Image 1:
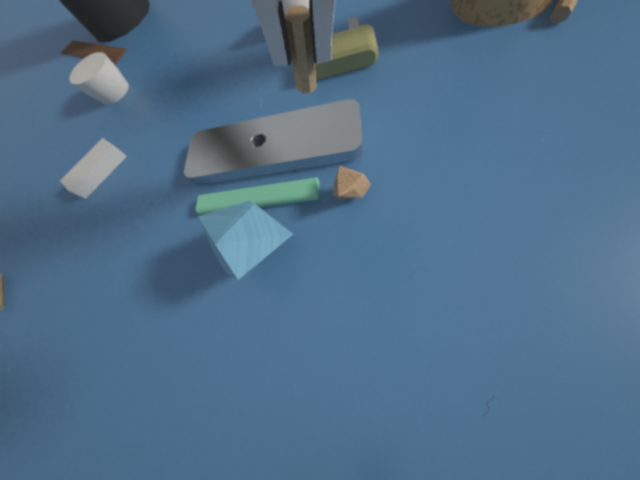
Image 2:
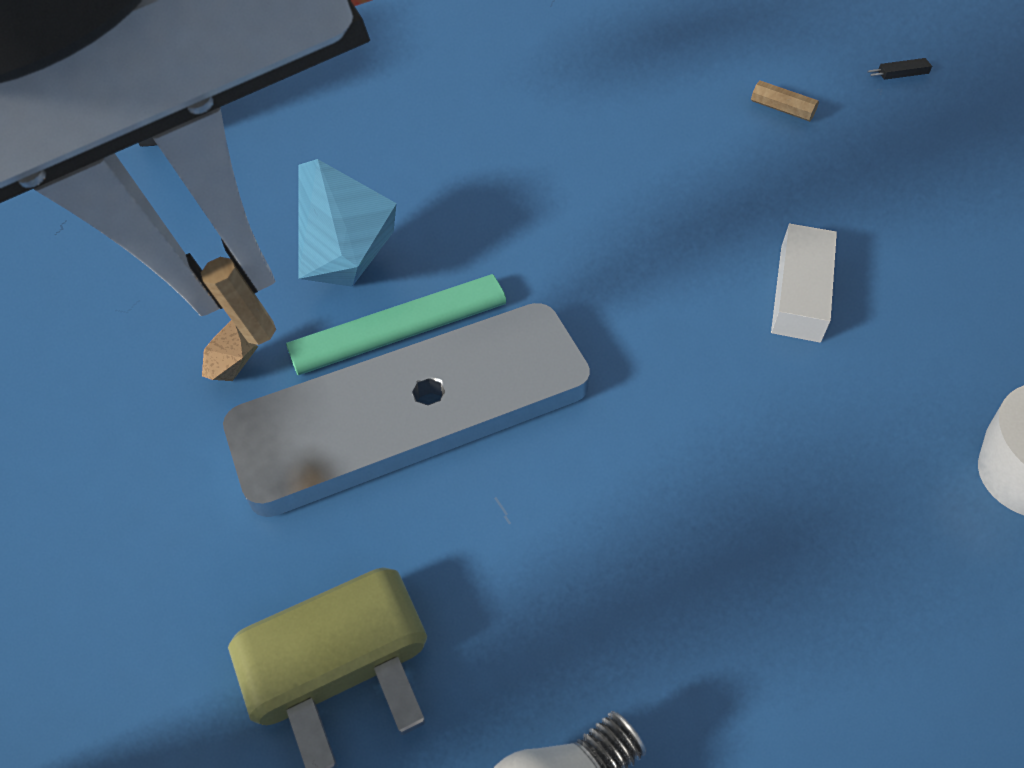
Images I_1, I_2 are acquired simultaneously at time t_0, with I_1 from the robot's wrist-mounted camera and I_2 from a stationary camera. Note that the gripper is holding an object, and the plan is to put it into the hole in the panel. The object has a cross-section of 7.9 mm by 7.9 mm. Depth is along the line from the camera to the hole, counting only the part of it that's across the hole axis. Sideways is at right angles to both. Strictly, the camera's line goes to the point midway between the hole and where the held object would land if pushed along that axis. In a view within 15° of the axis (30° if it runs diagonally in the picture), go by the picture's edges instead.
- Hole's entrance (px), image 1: [258, 140]
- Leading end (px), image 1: [306, 85]
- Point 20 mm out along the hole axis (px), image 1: [240, 112]
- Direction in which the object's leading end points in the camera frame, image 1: [0.06, 0.32, 0.94]
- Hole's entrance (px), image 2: [428, 390]
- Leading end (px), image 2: [260, 331]
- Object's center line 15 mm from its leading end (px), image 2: [235, 295]
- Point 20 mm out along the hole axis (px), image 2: [422, 349]
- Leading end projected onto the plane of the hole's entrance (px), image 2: [289, 406]
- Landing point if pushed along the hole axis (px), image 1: [324, 144]
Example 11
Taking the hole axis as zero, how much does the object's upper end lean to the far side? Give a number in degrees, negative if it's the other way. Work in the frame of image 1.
-5
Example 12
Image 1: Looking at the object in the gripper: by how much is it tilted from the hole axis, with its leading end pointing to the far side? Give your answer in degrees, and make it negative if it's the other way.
5
